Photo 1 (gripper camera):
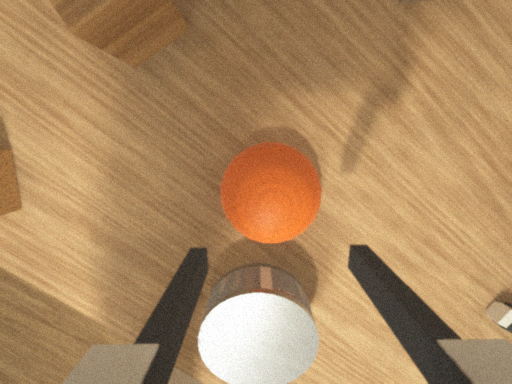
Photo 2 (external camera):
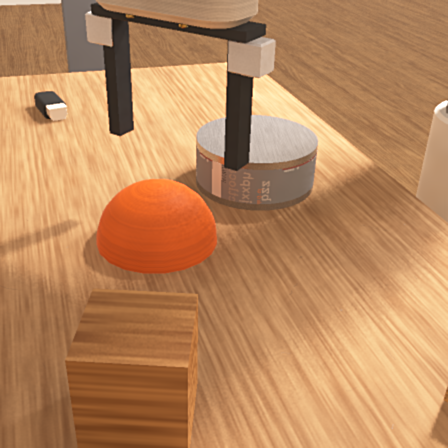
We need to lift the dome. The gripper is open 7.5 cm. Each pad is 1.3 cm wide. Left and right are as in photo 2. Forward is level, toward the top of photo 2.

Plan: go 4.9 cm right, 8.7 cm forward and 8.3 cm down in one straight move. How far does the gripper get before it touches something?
About 4.9 cm
